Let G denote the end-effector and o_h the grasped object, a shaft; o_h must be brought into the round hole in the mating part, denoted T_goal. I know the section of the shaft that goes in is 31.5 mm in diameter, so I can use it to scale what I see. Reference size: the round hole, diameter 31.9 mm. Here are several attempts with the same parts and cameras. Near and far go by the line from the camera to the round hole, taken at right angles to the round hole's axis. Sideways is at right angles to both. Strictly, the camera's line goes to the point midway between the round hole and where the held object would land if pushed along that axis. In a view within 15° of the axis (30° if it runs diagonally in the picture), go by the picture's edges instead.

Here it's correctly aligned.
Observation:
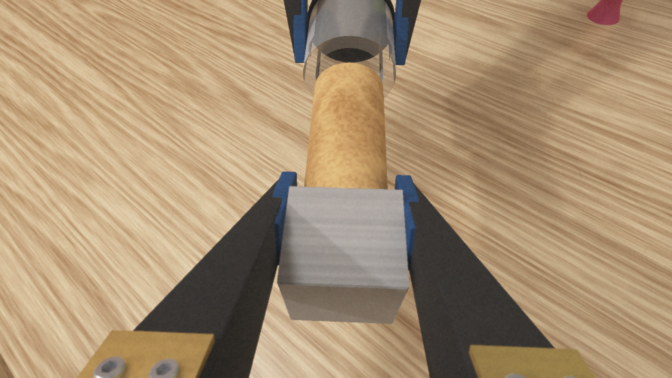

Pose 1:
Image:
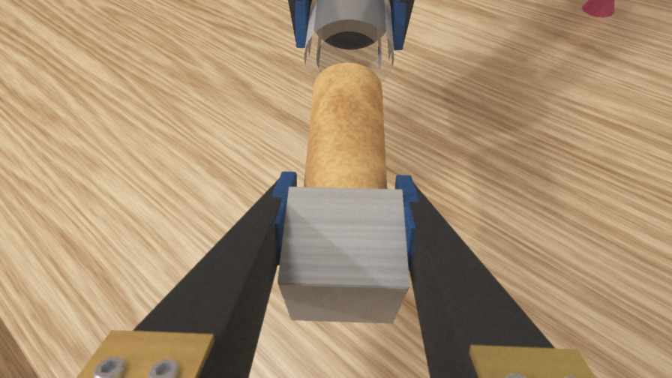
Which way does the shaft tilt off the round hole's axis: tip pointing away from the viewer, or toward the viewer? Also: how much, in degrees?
0 degrees
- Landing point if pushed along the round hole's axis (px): (348, 60)

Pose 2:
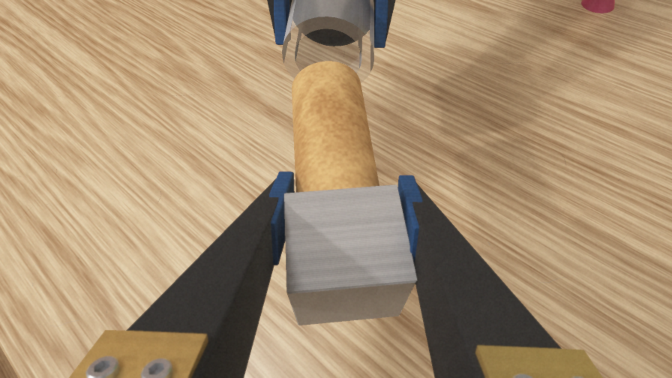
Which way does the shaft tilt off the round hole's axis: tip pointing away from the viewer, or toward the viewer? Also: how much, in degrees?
Away, 1 degree
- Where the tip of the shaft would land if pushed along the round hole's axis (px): (329, 63)

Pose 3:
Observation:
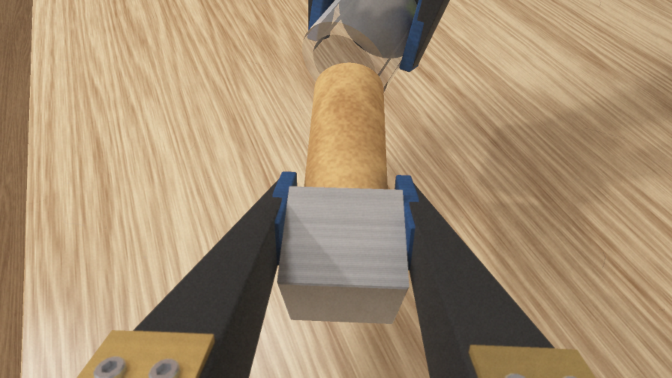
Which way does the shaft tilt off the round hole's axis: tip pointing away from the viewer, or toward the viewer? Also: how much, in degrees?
Away, 13 degrees
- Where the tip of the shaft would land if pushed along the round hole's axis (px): (355, 81)

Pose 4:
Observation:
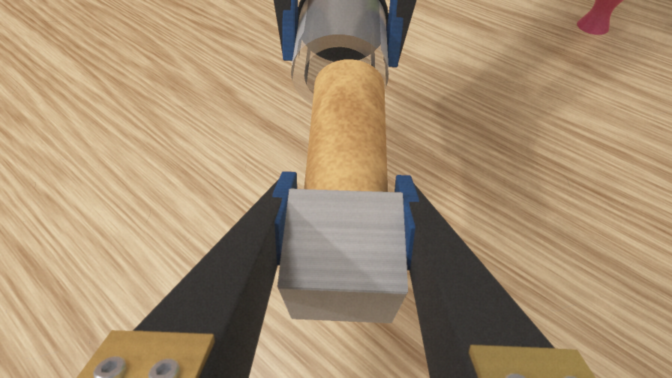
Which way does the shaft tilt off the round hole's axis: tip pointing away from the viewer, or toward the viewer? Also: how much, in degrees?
Toward, 2 degrees
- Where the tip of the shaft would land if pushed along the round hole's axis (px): (349, 83)

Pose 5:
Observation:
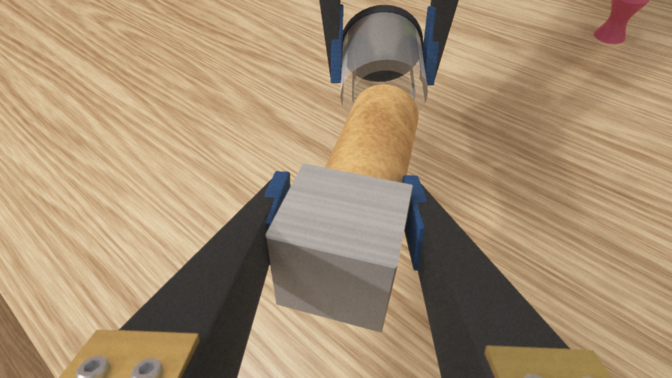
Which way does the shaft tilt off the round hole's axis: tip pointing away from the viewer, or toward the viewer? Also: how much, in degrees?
Away, 13 degrees
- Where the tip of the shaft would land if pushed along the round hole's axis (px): (384, 93)

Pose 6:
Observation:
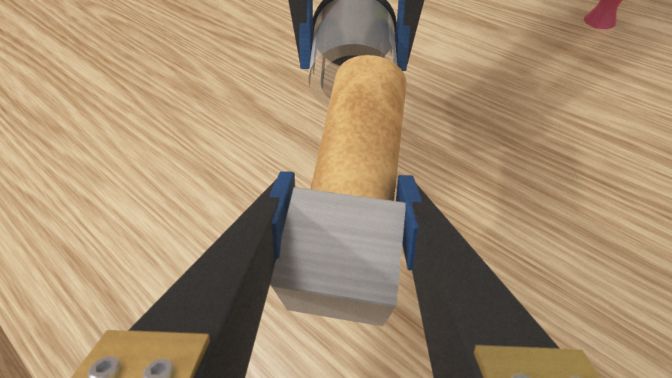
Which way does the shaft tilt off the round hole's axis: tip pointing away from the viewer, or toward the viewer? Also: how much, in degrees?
Toward, 6 degrees
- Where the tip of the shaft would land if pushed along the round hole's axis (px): (370, 62)

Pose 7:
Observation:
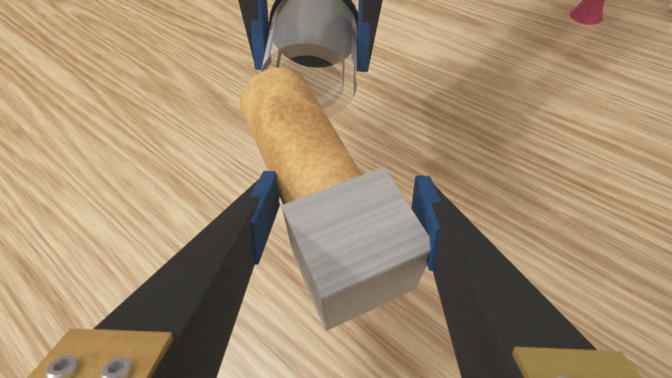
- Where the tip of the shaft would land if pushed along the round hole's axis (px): (276, 86)
